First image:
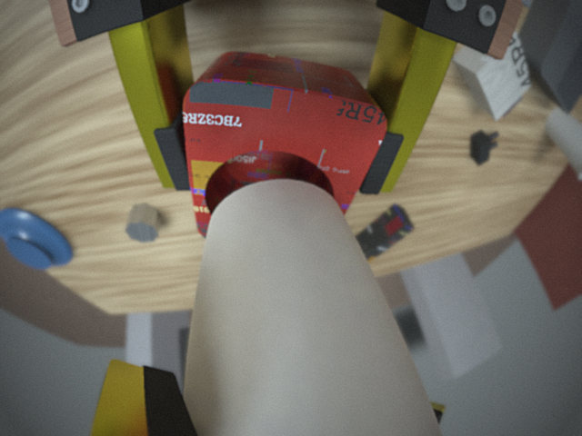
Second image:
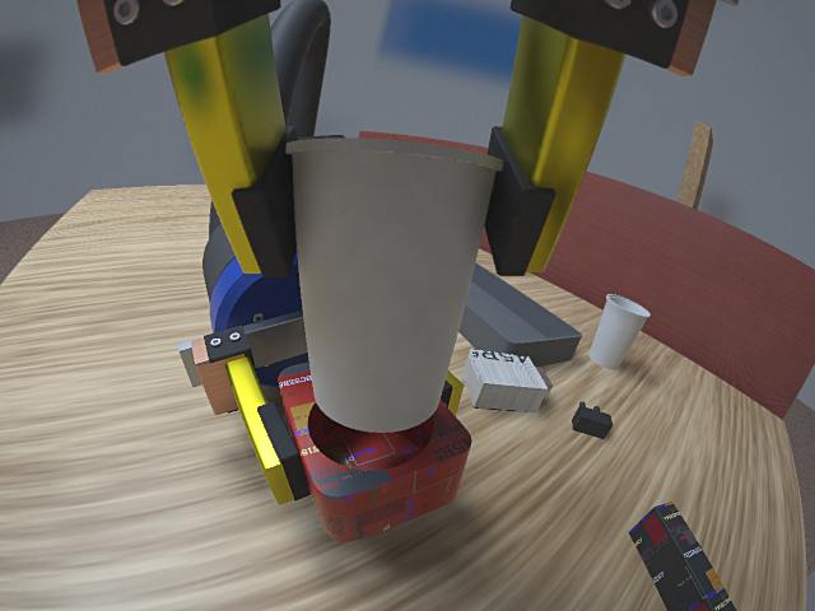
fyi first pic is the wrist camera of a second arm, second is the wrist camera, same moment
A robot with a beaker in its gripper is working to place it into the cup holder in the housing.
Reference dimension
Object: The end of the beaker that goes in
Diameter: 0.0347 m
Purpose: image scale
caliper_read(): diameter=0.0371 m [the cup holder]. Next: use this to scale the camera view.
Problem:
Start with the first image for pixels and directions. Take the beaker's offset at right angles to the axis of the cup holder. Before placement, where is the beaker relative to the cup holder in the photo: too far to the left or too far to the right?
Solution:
It's too far to the right.

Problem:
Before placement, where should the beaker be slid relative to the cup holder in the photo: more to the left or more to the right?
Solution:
It should be slid more to the left.

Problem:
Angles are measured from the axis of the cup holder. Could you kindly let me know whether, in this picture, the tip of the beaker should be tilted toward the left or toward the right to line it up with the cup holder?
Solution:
The tip should be tilted toward the right.

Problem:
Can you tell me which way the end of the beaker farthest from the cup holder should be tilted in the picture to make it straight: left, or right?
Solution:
Left

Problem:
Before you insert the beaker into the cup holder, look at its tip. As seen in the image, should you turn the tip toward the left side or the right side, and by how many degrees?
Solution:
The right side, 6 degrees

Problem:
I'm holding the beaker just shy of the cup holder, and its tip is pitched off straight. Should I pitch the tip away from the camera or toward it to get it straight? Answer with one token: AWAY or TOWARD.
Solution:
TOWARD

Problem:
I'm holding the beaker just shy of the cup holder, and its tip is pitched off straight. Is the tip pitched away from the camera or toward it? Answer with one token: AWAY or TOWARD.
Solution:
AWAY
